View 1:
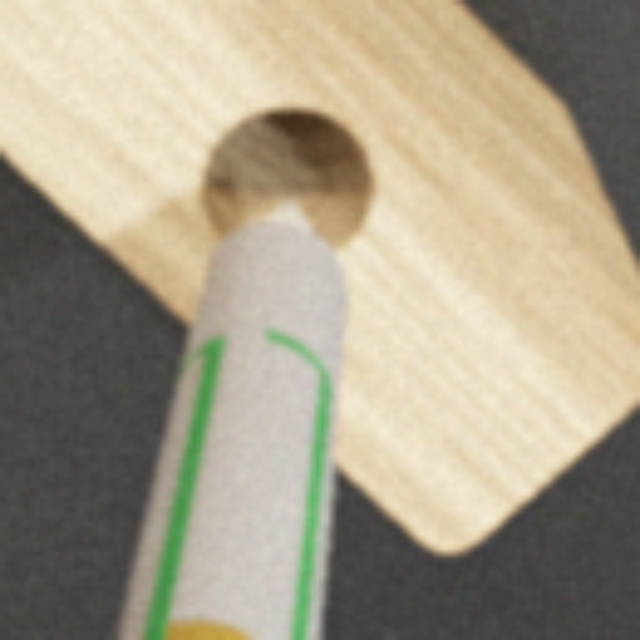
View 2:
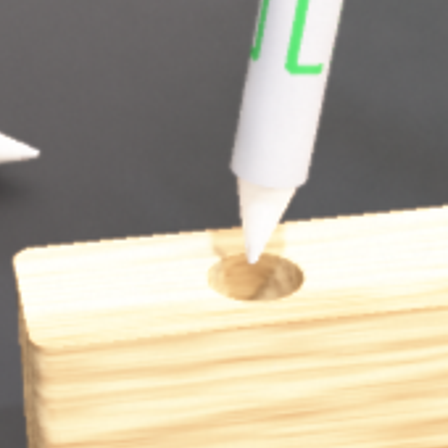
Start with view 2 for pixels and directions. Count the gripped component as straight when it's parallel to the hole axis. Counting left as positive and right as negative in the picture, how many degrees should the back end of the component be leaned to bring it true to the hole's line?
9°
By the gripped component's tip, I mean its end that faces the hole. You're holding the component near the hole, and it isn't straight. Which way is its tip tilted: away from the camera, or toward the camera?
toward
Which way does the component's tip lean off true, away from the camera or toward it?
Toward
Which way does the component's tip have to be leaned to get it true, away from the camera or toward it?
Away
